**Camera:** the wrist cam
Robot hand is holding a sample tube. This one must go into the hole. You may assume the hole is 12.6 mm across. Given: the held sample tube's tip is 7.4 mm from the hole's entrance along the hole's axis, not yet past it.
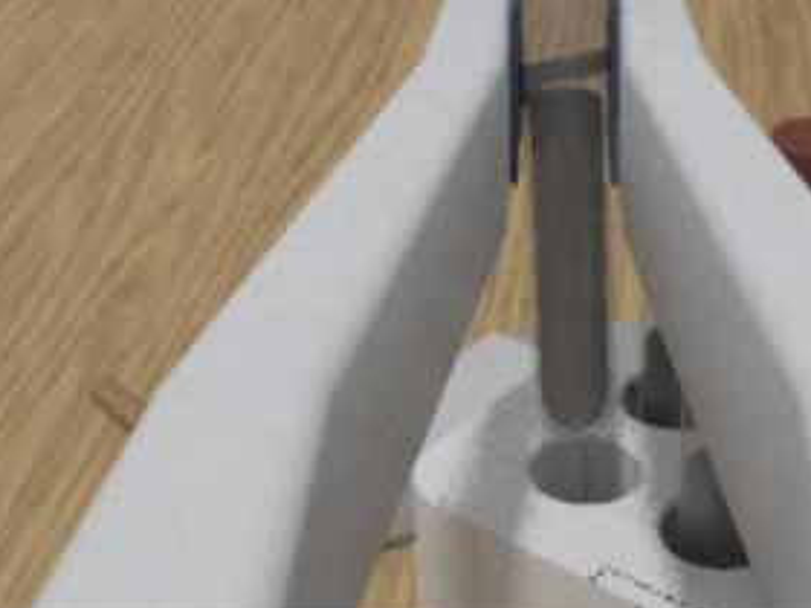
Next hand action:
Shift the sample tube 4 mm away from the viewer. Then guide it straight in.
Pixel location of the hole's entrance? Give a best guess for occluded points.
(586, 467)
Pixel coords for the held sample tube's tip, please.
(575, 431)
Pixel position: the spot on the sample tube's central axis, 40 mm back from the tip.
(565, 85)
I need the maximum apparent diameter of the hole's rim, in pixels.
114 px
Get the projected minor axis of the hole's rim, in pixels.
68 px
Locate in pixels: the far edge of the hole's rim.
(586, 434)
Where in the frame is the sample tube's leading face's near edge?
(575, 442)
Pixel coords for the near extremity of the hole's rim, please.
(586, 502)
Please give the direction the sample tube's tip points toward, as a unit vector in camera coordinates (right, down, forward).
[0.02, 0.94, 0.33]
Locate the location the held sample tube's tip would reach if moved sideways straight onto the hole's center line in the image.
(586, 410)
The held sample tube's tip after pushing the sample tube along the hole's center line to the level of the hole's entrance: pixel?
(575, 489)
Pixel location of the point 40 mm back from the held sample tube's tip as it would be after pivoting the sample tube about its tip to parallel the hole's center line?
(577, 87)
